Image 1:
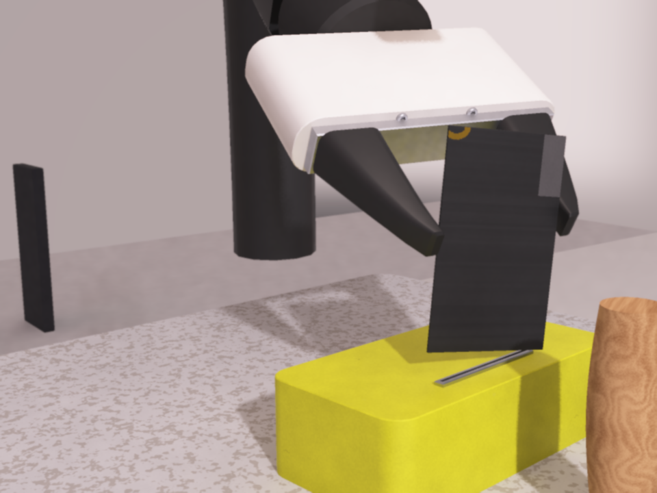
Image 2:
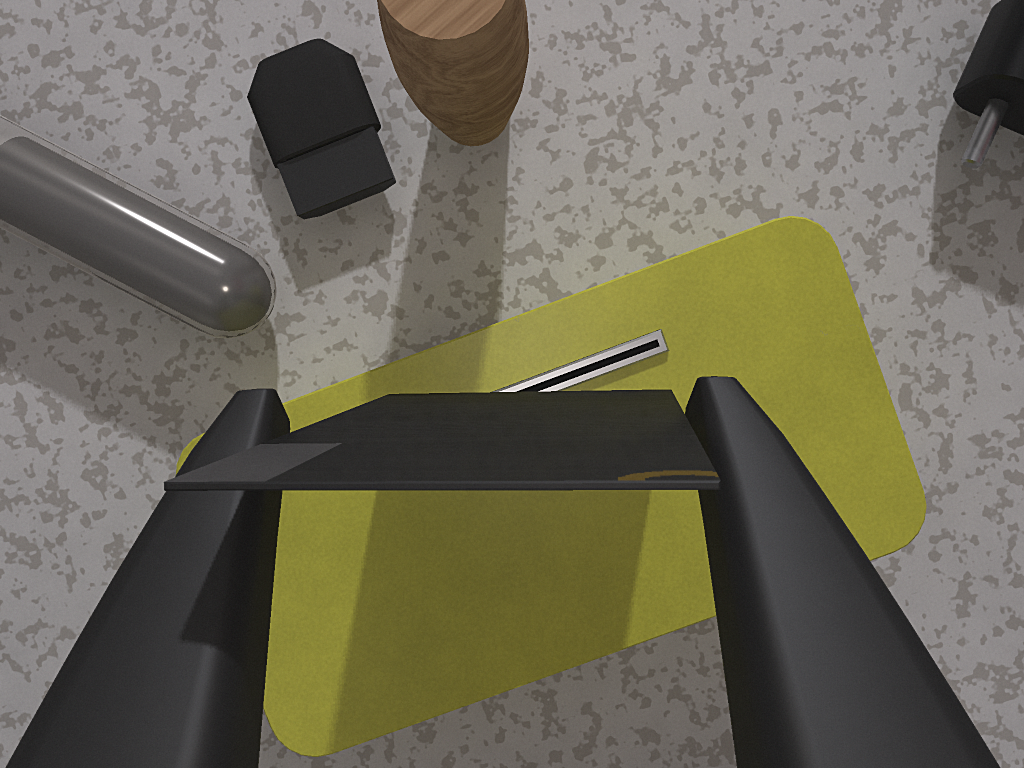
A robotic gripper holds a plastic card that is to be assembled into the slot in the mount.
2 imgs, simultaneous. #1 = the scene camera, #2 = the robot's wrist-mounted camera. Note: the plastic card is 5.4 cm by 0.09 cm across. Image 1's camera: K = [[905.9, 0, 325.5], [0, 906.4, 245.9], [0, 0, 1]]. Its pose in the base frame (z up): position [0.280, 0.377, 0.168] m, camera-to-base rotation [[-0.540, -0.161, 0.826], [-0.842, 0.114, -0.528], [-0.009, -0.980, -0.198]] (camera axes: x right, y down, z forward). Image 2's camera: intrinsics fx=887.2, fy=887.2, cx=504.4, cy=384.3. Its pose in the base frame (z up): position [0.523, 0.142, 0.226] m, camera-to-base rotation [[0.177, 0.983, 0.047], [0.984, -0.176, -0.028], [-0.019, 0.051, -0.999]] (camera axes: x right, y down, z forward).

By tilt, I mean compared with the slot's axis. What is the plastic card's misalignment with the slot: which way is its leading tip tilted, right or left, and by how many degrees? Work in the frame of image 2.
Right, 7 degrees

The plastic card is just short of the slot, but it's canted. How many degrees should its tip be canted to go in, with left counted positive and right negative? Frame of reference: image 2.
+7°

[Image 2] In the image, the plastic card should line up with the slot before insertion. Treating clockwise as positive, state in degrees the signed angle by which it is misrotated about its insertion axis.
+19°

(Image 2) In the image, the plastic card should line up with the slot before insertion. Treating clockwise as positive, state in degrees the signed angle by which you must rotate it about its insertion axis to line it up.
-19°

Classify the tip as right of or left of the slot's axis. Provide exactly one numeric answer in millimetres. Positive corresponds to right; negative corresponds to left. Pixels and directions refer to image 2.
0

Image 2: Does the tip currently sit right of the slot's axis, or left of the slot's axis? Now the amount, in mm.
0 mm
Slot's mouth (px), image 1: (486, 364)
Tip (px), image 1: (486, 351)
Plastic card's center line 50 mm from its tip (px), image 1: (499, 224)
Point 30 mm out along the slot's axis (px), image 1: (488, 290)
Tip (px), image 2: (527, 393)
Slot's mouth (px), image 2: (527, 391)
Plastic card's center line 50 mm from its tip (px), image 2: (487, 431)
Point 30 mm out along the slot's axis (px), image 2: (529, 402)
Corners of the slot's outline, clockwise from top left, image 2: (401, 434), (653, 340), (655, 347), (403, 441)
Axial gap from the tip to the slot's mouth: 5 mm
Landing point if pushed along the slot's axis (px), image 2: (527, 392)
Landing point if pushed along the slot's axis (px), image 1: (486, 364)

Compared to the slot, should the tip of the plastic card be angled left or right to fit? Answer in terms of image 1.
Right.
